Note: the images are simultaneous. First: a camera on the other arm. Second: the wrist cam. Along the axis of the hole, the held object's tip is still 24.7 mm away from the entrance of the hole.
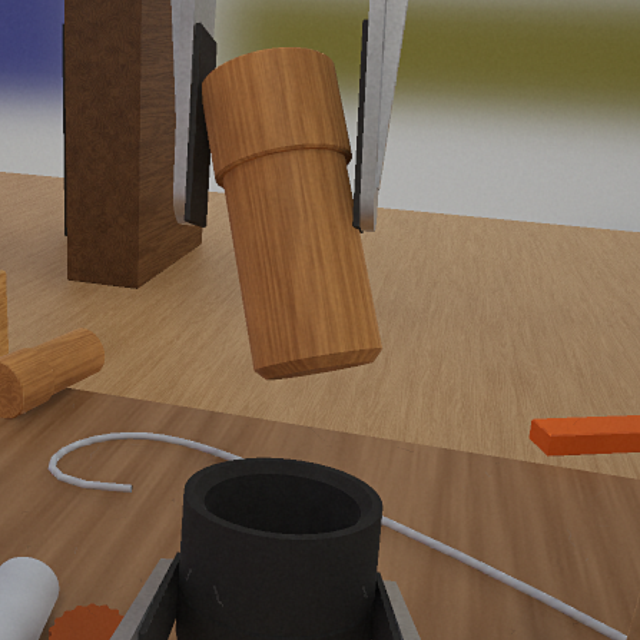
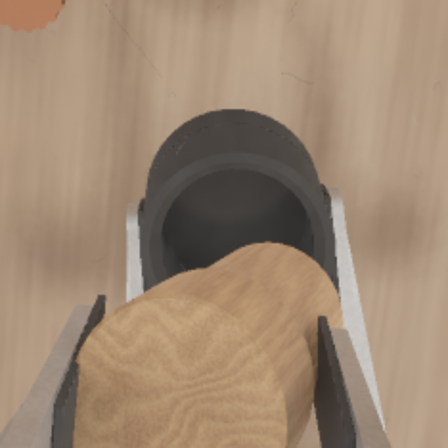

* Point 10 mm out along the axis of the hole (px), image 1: [286, 443]
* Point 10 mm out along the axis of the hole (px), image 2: [239, 271]
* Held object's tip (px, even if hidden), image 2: [273, 315]
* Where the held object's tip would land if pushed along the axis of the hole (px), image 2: [264, 252]
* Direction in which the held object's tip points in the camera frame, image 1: [0.16, 0.97, -0.19]
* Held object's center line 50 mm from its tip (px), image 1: [274, 118]

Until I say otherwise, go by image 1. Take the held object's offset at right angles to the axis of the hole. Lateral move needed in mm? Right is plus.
-5 mm

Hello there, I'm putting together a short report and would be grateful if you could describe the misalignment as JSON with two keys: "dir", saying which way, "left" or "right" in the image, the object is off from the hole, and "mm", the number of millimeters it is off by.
{"dir": "right", "mm": 5}
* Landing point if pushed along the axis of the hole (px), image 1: [309, 498]

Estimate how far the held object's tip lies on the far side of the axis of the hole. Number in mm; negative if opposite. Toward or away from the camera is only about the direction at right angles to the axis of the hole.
-1

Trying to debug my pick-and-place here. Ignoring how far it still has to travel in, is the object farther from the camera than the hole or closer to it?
Closer
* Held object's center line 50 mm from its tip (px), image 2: [192, 396]
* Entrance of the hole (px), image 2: [237, 248]

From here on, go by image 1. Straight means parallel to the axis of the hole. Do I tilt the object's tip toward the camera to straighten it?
No.

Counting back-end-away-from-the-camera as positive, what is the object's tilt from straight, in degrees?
17 degrees

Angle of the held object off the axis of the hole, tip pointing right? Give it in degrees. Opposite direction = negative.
+15

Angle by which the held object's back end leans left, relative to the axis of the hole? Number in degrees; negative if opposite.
+15
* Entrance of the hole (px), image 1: [283, 493]
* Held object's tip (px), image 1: [319, 370]

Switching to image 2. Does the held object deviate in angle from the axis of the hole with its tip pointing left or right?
Right

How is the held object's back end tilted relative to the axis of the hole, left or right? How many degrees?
Left, 14°
